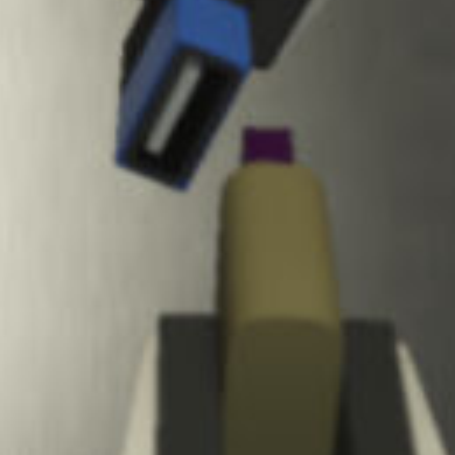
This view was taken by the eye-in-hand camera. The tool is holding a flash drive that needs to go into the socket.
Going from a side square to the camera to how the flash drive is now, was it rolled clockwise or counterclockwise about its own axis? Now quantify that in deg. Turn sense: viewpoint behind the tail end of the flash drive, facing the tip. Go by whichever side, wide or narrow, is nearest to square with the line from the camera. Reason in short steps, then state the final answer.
Across its tip, its midline runs from (238, 183) to (286, 185)
Square to the camera, that would run from (238, 186) to (287, 182)
So it's rolled about 8° clockwise
=> clockwise, 8°

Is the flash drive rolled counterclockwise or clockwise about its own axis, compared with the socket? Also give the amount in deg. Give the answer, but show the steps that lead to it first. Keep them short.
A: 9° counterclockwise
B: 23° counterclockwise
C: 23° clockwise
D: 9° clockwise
Across its tip, its midline runs from (238, 183) to (286, 185)
Matched to the socket, that would run from (240, 175) to (284, 193)
So it's rolled about 23° counterclockwise
=> B

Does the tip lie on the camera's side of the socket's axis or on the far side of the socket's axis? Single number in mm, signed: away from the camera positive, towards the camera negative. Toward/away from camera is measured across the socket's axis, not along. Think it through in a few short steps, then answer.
Tip at (262, 184), socket at (181, 117)
Gap along the axis ≈ 9.8 mm
Pushed straight in, it lands at (258, 136)
Its miss has a component of 21.6 px away from the camera
Scale that way ≈ 9.31 px/mm
Offset = 21.6 / 9.31 = 2.3 mm
=> 2.3

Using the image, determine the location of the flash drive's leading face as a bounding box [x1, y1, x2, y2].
[234, 125, 291, 241]

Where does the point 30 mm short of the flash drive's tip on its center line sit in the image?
(277, 369)

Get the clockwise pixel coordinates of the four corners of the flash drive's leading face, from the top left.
(242, 125), (291, 127), (282, 241), (234, 239)
